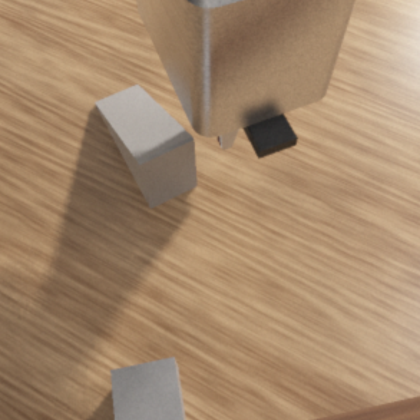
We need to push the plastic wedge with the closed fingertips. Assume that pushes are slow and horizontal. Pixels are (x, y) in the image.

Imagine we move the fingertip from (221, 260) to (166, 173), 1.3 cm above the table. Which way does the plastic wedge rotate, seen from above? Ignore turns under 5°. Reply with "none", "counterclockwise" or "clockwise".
none
